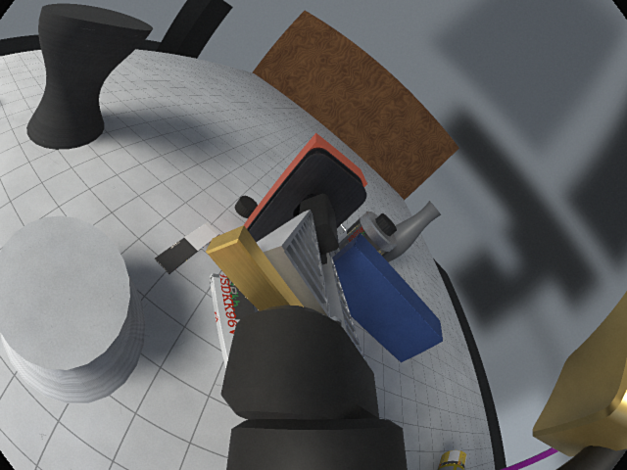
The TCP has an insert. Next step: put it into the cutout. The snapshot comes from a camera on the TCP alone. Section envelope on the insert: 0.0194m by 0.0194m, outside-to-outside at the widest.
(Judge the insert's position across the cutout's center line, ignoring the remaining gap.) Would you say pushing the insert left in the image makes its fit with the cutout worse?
No

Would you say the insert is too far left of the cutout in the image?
No

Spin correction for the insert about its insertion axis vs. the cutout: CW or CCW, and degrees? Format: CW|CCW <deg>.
CCW 28

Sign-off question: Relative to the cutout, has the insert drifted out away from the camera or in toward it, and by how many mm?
In toward the camera, 2.9 mm

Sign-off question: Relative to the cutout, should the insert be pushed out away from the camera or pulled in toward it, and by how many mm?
Out away from the camera, 2.9 mm
